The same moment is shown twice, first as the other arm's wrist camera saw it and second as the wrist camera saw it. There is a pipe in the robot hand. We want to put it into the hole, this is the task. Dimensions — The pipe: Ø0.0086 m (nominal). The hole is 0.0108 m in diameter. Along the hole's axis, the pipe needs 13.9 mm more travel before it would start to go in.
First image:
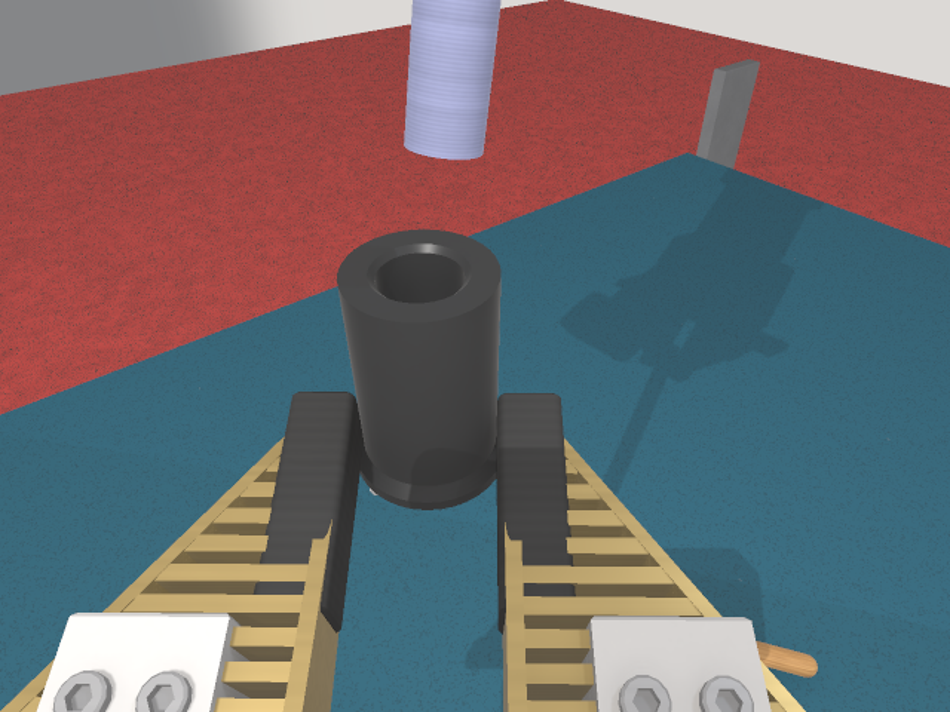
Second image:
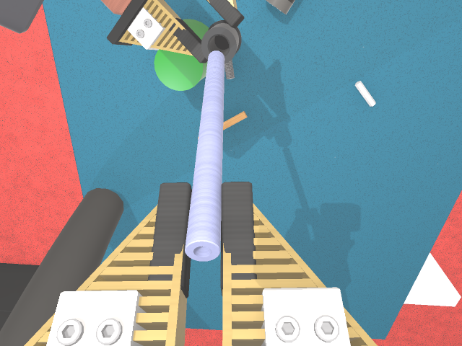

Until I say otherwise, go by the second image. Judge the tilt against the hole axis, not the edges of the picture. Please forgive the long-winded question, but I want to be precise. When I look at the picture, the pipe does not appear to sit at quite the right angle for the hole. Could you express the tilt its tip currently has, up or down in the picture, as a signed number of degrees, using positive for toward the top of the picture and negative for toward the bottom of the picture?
+12.6°
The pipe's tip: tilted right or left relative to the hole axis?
Left
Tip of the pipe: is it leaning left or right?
Left.
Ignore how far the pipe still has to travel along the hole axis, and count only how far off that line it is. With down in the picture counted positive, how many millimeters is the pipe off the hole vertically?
4.3 mm
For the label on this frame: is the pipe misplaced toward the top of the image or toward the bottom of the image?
Bottom
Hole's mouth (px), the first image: (419, 271)
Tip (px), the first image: (443, 148)
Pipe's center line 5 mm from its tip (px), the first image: (448, 100)
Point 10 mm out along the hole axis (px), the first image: (414, 195)
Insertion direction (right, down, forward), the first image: [0.00, 0.74, 0.67]
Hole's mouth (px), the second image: (218, 46)
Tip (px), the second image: (216, 58)
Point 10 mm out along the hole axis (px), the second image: (217, 48)
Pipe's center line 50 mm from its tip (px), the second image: (212, 108)
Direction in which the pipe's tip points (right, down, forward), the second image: [-0.01, -0.66, 0.75]
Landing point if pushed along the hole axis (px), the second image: (219, 54)
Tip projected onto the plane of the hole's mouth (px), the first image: (447, 258)
